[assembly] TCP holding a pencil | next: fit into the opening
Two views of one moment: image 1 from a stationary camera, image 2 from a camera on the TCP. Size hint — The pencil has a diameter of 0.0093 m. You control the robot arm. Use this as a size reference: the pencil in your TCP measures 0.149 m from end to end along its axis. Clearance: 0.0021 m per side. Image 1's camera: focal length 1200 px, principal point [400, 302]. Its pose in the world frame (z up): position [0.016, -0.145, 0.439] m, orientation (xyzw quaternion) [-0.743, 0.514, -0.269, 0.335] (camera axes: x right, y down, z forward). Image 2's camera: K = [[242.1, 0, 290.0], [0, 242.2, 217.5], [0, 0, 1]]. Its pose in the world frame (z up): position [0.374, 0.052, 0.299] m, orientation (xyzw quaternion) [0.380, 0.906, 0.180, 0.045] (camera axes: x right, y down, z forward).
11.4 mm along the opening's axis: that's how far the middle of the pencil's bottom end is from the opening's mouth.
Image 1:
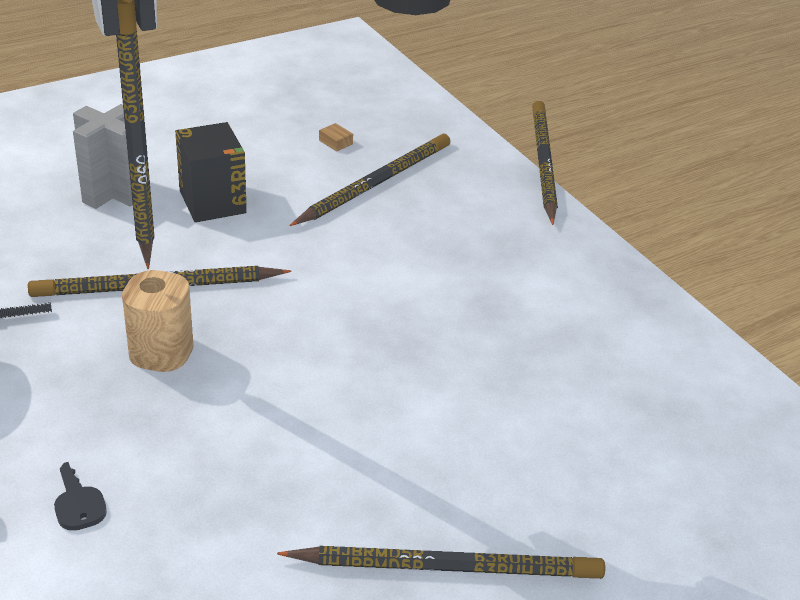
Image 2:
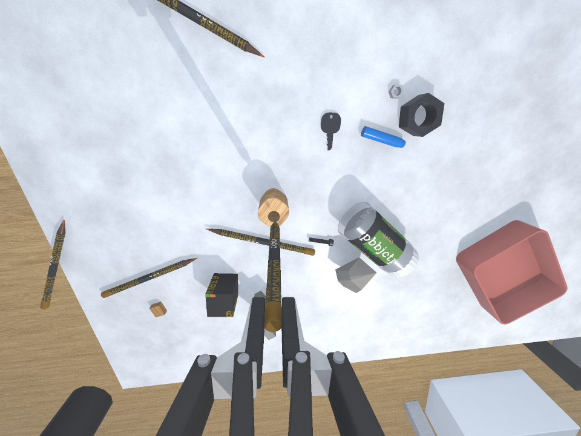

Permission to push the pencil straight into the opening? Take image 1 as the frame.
Yes. It's lined up and straight, so slide it straight in.

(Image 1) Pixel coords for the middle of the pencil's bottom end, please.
[148, 268]

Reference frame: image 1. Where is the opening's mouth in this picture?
[152, 285]

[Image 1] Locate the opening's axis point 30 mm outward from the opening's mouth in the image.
[148, 238]

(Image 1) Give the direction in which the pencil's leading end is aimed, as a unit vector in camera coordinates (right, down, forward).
[-0.06, 0.77, 0.63]

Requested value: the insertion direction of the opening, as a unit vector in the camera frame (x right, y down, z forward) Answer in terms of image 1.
[-0.06, 0.77, 0.63]

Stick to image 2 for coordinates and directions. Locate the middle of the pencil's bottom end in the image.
[275, 220]

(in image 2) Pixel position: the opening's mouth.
[273, 216]

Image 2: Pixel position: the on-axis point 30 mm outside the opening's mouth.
[273, 227]

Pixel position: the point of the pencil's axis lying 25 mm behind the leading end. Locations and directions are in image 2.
[275, 229]

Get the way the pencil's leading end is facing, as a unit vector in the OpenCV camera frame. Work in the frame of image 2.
[-0.05, -0.36, 0.93]

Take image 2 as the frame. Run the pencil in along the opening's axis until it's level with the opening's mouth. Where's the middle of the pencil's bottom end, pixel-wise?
[275, 216]

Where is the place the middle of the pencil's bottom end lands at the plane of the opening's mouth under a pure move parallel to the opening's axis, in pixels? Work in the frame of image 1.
[149, 286]

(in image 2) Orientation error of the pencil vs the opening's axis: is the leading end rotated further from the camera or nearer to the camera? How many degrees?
0 deg
